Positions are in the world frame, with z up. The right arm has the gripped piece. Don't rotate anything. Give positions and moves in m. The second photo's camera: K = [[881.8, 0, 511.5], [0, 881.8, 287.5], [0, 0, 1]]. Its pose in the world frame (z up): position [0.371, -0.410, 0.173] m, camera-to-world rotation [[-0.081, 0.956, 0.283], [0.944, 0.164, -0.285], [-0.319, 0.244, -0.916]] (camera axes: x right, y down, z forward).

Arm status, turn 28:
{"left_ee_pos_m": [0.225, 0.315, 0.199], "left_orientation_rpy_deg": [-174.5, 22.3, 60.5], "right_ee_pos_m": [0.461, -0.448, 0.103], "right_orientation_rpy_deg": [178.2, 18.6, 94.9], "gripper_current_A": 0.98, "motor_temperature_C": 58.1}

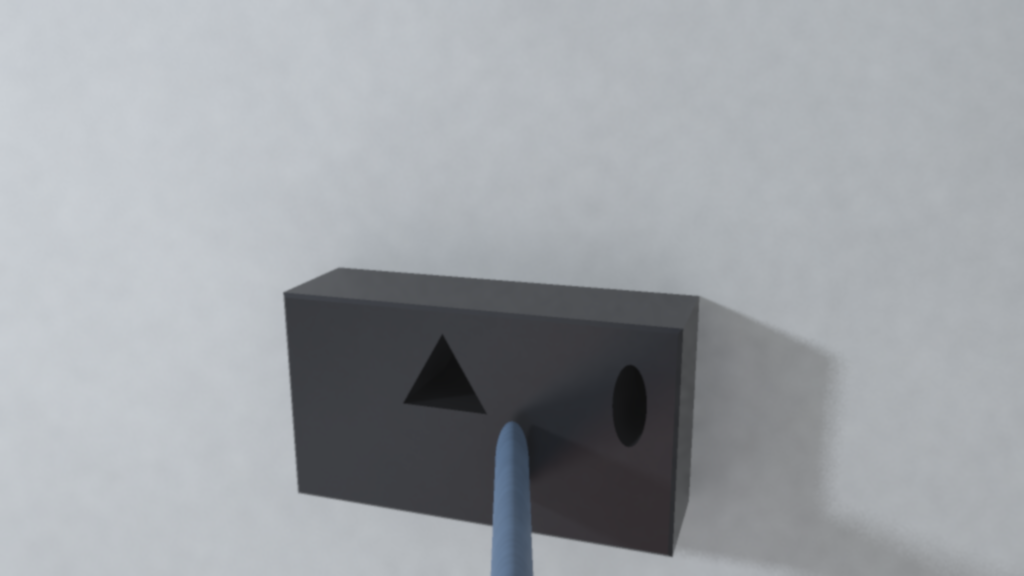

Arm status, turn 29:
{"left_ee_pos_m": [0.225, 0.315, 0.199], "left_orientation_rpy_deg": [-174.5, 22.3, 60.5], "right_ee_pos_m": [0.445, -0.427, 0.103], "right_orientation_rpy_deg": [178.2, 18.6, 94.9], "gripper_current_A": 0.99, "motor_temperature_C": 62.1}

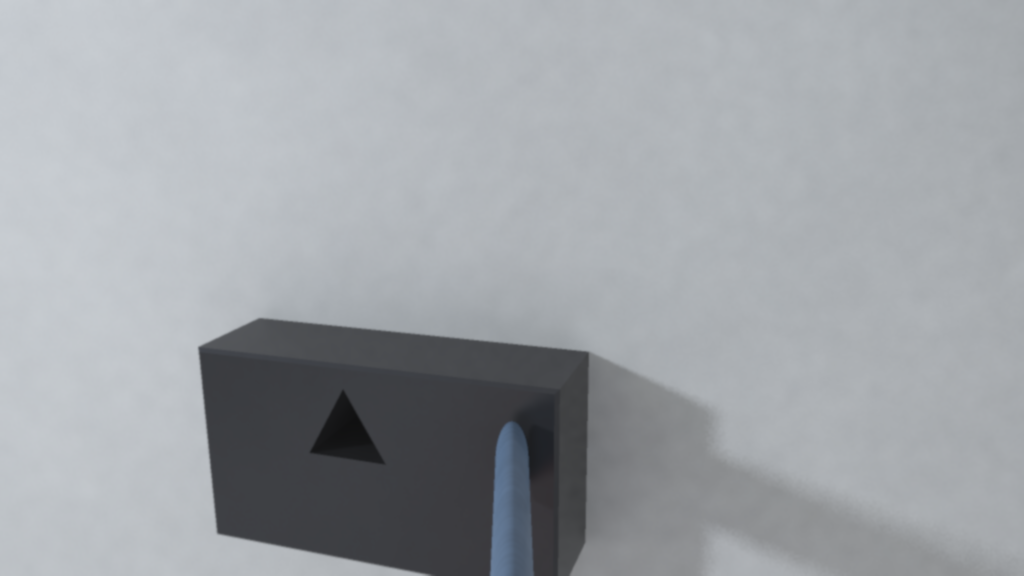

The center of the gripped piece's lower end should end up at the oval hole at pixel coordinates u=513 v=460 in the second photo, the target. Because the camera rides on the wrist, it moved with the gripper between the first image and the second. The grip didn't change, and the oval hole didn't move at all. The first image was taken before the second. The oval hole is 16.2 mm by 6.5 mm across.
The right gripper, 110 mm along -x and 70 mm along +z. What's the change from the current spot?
[-0.110, 0.000, 0.070]
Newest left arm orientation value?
[-174.5, 22.3, 60.5]
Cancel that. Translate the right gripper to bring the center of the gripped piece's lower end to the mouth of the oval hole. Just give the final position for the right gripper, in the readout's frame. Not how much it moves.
[0.446, -0.428, 0.100]
